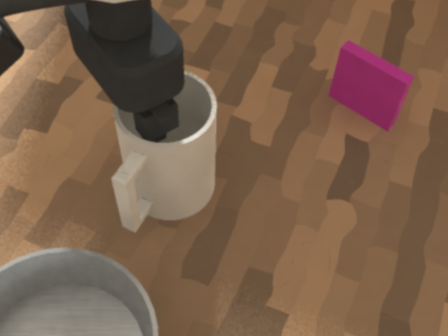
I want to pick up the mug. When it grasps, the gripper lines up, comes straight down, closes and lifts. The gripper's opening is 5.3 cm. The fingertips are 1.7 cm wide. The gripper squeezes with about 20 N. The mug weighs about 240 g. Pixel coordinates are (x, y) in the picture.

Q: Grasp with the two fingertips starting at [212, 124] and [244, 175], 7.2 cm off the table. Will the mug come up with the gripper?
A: No
